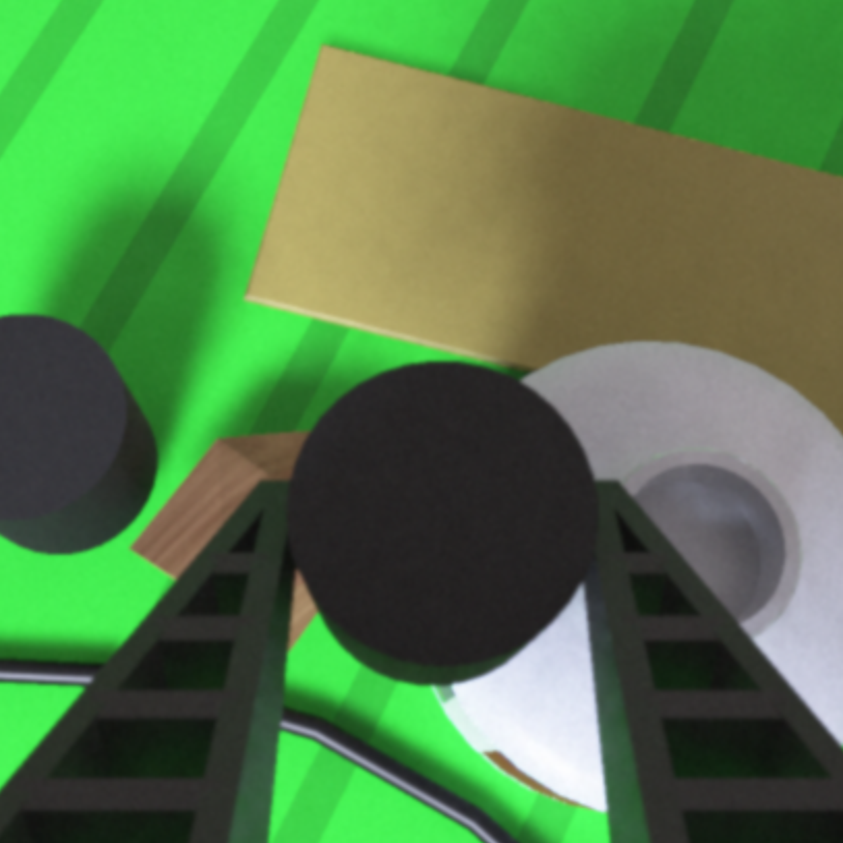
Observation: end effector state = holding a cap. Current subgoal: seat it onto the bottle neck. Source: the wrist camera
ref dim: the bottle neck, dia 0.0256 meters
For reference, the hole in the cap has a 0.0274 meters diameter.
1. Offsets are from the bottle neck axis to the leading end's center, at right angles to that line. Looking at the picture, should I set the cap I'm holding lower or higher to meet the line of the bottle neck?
higher
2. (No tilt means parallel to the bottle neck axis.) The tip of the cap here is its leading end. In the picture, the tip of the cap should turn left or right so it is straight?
left
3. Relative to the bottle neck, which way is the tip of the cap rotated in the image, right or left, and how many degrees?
Right, 2 degrees
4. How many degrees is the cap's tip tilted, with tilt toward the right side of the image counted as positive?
2°
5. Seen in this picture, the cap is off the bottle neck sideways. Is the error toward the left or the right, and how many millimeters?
Toward the left, 33.6 mm
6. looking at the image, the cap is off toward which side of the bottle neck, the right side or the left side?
the left side
